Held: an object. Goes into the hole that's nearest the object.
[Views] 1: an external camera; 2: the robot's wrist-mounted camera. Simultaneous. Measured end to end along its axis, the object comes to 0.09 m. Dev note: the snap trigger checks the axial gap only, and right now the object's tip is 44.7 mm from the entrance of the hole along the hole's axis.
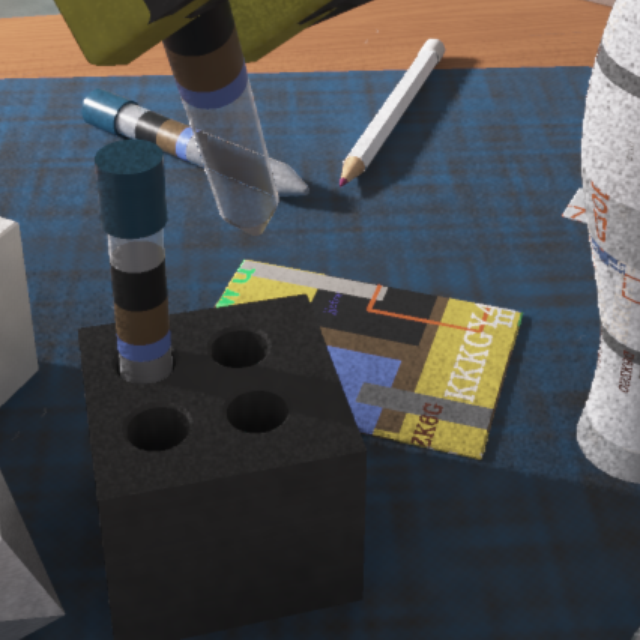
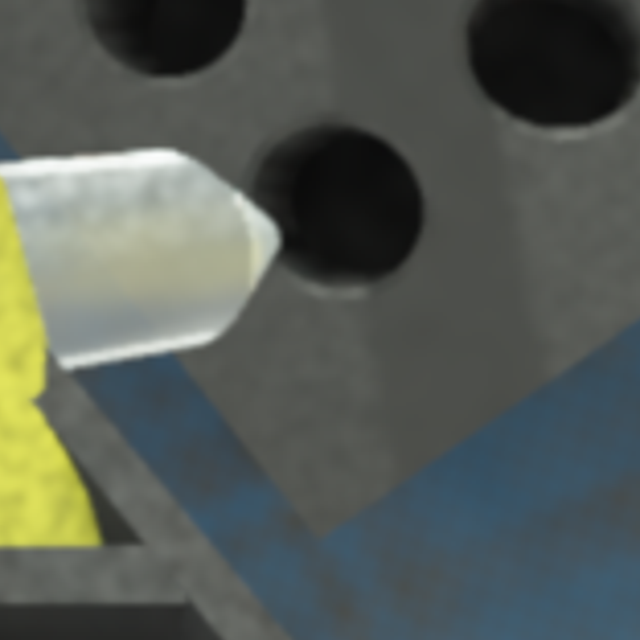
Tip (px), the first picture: (256, 229)
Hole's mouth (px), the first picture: (257, 408)
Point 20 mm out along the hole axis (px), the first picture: (255, 329)
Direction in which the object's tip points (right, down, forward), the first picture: [0.08, 0.59, 0.80]
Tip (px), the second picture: (257, 237)
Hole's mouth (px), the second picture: (335, 205)
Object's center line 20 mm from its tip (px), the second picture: (58, 262)
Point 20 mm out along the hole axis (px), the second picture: (317, 206)
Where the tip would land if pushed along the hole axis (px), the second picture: (312, 228)
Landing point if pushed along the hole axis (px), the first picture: (261, 416)
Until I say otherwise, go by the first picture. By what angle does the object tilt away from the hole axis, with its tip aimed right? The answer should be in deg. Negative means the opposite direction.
7.8
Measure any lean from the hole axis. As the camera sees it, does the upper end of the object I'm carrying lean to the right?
No
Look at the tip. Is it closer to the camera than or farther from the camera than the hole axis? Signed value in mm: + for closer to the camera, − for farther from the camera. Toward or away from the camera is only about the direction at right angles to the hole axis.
2
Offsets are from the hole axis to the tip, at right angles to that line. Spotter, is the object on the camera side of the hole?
Yes
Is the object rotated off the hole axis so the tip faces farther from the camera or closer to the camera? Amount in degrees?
Farther, 24.3°
